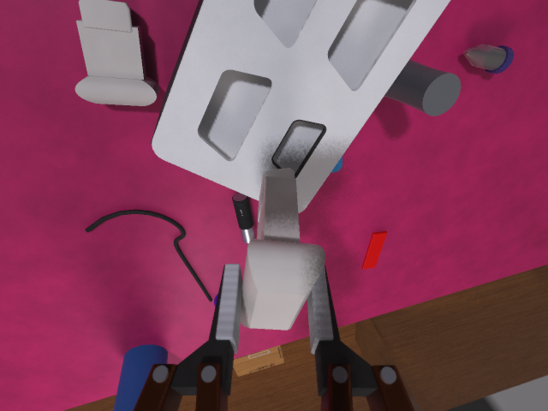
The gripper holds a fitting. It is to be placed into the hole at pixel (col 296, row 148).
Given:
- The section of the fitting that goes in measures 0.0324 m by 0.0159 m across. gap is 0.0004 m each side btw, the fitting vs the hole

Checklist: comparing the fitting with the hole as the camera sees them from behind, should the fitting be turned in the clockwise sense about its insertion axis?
Yes
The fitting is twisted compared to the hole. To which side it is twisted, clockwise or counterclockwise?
Counterclockwise
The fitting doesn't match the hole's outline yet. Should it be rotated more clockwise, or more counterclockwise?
It should be rotated more clockwise.
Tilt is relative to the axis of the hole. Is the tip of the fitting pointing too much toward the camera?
Yes
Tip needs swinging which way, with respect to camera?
Away from the camera.
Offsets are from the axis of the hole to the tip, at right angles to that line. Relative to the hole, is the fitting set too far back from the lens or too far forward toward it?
Too far back from the lens, 15 mm.
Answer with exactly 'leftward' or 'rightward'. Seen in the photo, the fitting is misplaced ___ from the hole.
leftward
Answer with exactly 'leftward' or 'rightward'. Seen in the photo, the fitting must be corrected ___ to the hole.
rightward
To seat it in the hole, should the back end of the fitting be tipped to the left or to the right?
right
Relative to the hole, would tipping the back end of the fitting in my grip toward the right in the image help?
Yes
